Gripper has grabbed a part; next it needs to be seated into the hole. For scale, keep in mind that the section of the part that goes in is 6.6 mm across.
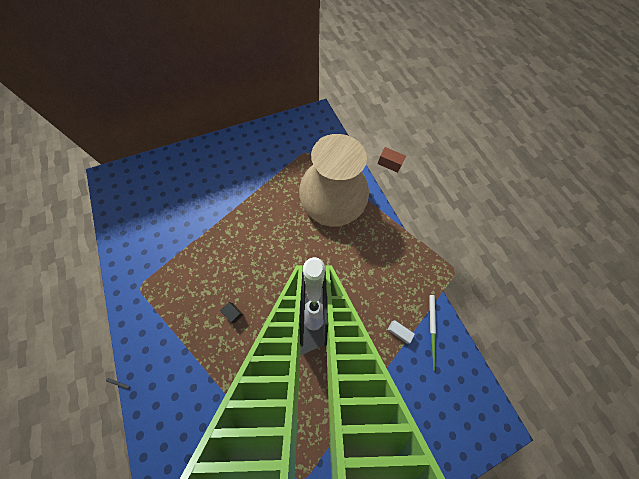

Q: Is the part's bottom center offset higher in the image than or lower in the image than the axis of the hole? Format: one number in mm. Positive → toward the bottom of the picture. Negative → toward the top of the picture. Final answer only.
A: 0.2
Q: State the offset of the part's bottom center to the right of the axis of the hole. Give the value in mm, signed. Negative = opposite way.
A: 0.3
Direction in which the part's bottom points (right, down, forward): [-0.04, 0.37, 0.93]
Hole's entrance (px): [313, 306]
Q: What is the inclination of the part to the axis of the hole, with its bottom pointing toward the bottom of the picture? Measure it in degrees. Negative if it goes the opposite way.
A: 0
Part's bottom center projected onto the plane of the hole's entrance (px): [313, 306]
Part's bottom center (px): [313, 305]
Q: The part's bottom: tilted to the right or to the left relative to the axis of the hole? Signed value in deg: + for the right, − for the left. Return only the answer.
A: 0
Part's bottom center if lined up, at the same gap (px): [313, 305]
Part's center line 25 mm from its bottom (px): [313, 301]
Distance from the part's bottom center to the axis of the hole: 0.3 mm
